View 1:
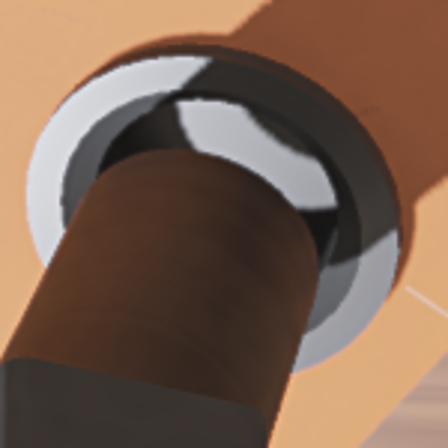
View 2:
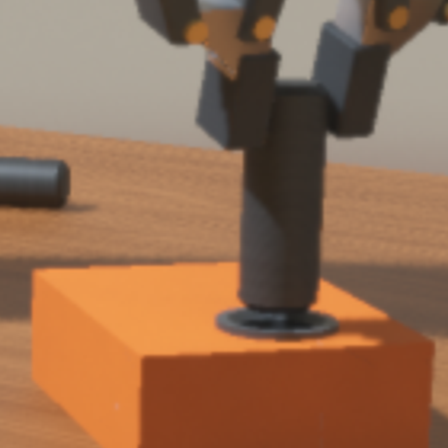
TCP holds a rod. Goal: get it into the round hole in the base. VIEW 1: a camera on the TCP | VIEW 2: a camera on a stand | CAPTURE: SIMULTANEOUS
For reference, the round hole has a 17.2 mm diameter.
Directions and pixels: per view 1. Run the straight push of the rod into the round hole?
Yes. It's lined up and straight, so push it straight in.
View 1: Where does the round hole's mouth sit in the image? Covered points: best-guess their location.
(208, 224)
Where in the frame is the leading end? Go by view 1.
(199, 242)
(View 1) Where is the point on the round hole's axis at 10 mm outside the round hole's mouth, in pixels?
(175, 306)
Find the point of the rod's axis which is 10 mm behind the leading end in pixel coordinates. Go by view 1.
(165, 326)
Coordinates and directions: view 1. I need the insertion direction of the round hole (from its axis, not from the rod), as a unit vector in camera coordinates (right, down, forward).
[0.28, -0.43, 0.86]
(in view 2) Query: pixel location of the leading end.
(277, 307)
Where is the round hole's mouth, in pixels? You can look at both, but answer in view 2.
(277, 319)
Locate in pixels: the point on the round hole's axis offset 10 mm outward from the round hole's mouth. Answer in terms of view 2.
(279, 272)
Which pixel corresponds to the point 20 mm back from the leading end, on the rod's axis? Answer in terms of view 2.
(281, 213)
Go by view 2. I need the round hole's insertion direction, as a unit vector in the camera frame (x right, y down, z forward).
[-0.02, 0.96, 0.28]
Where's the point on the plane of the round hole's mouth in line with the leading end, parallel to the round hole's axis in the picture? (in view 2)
(277, 319)
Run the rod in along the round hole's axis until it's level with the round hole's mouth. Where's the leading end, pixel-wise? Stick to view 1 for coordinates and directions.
(207, 224)
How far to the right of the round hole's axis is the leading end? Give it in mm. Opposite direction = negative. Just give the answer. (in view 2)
0
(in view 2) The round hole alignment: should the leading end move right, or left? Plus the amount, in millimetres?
0 mm
